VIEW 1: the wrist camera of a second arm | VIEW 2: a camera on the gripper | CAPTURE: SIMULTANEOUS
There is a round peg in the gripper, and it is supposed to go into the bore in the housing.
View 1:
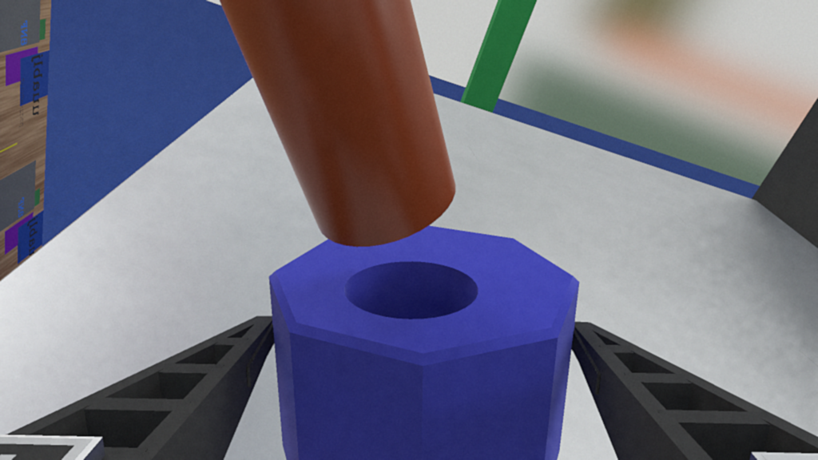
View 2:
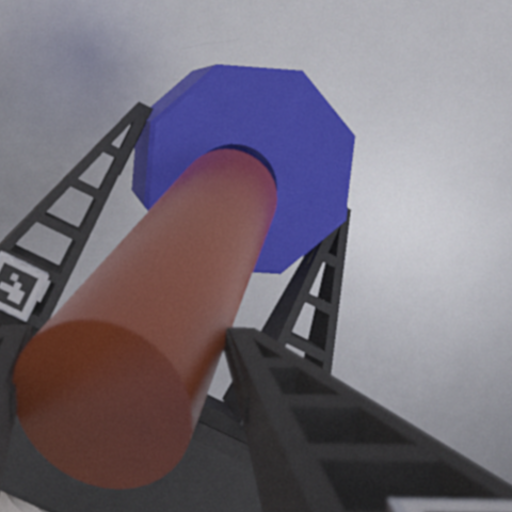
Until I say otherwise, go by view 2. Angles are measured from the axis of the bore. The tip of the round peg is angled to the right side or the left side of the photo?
It is angled to the right side.

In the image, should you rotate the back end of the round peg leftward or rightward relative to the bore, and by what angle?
Rightward, 21°

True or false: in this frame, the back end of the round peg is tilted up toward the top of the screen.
False

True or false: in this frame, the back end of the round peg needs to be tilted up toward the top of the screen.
True

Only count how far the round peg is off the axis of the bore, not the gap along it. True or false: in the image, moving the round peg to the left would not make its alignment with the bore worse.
False
